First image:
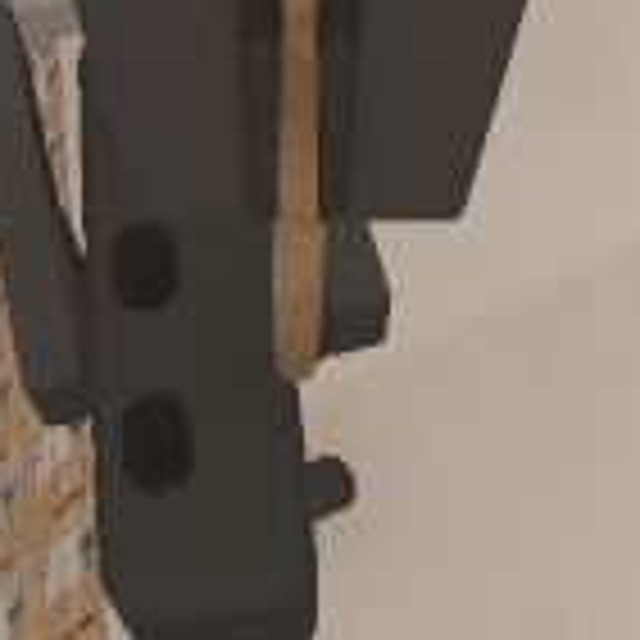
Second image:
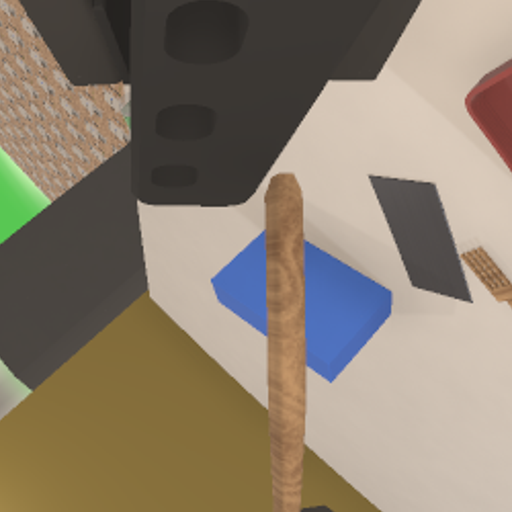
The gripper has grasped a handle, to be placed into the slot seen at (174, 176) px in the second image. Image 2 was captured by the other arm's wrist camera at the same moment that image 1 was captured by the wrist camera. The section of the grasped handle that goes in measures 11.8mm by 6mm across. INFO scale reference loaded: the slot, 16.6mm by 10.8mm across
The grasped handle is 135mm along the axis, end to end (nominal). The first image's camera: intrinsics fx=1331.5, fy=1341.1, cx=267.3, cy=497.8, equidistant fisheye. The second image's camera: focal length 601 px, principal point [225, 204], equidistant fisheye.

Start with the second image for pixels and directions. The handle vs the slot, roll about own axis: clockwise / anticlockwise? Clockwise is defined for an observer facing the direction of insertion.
Clockwise
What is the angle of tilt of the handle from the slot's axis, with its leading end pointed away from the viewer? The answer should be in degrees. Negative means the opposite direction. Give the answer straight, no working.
-9
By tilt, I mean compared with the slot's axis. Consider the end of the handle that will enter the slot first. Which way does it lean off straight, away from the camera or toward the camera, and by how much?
Toward the camera, 9°
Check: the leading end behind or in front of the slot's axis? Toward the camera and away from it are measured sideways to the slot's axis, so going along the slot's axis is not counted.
In front
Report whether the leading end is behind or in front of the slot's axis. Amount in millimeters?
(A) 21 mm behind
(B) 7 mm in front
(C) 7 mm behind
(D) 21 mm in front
B
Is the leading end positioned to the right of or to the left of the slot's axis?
Right
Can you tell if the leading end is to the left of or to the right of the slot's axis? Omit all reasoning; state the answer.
Right
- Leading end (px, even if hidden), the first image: [296, 352]
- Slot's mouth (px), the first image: [156, 442]
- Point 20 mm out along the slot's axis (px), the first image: [138, 387]
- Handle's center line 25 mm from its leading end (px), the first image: [297, 296]
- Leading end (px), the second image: [282, 175]
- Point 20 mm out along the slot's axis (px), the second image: [175, 263]
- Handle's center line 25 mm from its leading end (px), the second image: [285, 292]
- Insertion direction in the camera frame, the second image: [-0.03, -0.96, 0.27]
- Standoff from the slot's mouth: 3 mm
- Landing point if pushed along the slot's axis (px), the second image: [281, 162]
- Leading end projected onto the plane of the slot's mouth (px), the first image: [297, 360]
